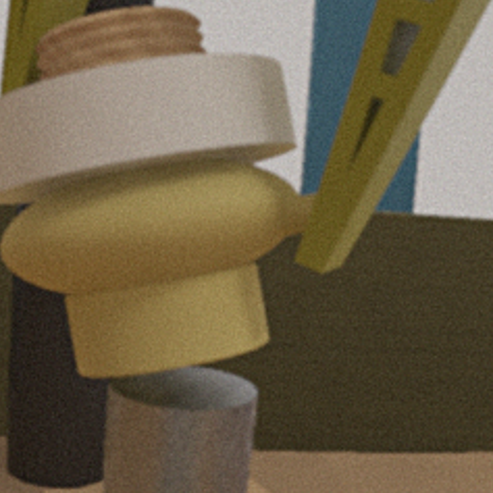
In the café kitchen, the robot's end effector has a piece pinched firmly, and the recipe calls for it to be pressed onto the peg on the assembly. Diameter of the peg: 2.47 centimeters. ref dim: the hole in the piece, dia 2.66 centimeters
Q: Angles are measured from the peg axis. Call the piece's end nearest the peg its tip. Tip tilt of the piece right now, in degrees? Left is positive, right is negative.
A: -14°
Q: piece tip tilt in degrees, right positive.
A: 14
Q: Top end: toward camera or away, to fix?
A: toward
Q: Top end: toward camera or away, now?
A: away
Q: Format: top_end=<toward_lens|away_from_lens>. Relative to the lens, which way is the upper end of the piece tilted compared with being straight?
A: top_end=away_from_lens
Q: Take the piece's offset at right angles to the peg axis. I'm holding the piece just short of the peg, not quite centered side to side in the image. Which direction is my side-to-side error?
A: Leftward.
